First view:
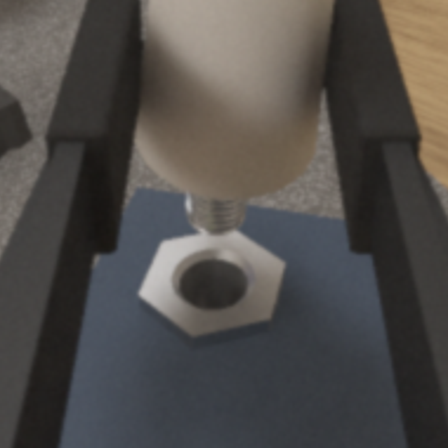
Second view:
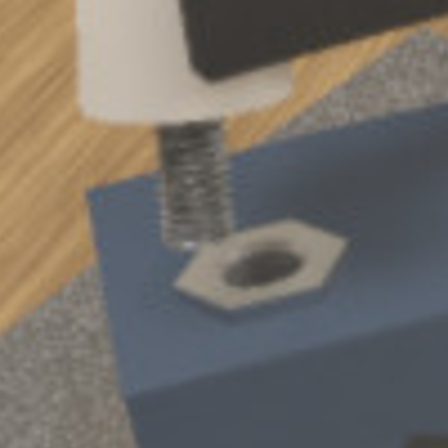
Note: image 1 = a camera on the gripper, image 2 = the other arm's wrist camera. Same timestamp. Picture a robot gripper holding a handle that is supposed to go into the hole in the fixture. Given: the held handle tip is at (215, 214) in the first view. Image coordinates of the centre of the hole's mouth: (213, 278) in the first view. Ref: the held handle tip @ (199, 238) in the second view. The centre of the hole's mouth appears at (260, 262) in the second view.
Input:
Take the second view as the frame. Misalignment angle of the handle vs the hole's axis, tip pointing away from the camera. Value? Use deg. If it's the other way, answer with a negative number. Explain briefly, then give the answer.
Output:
If it were straight, the handle would be seen about 64° from end-on
It's seen about 72° from end-on
Its tail end leans 72 - 64 = 8° farther from the camera, so its tip points closer to the camera
=> -8
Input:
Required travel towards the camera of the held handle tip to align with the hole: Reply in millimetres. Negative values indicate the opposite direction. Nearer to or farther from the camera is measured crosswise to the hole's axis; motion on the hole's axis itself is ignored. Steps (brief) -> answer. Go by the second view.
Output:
The second view: tip at (199, 238), hole at (260, 262)
The first view: tip at (215, 214), hole at (213, 278)
Let g be the gap along the axis, d the offset away from the second view's camera, and s the offset to the right in the second view
s ≈ -7.4 mm
In the second view it looks 5.0 mm out along the axis: 0.89 g + 0.46 d + 0.01 s = 5.0
In the first view it looks 0.4 mm across the axis (right is positive): 0.95 d - 0.32 s = 0.4
Solving: g = 6.8 mm, d = -2.1 mm
=> -2.1
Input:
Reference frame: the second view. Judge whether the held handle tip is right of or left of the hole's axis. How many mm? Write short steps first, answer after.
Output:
Tip at (199, 238), hole at (260, 262)
Gap along the axis ≈ 6.8 mm
Pushed straight in, it lands at (209, 281)
Its miss has a component of 54.5 px left
Scale that way ≈ 7.31 px/mm
Offset = 54.5 / 7.31 = 7.5 mm
=> Left, 7.5 mm
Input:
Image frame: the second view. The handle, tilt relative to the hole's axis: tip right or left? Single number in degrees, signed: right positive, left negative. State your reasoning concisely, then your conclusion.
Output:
Tip at (199, 238)
30 mm back along its center line: (180, 18)
If it were straight, that would be at (153, 31)
The difference has a component of 29.2 px right
At about 7.87 px/mm, that's 29.2 / 7.87 = 3.7 mm
Its tail end leans asin(3.7 / 30) = 7° that way, so its tip points left
=> -7
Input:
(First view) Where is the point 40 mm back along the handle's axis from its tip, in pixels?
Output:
(238, 24)
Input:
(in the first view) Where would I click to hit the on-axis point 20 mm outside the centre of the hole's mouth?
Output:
(212, 180)
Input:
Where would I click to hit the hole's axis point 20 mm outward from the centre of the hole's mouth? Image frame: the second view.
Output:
(233, 131)
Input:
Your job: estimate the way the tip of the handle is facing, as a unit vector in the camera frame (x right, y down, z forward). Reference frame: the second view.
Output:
[0.01, 0.88, 0.47]
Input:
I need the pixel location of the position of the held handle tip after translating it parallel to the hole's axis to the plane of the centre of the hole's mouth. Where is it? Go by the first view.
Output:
(215, 245)
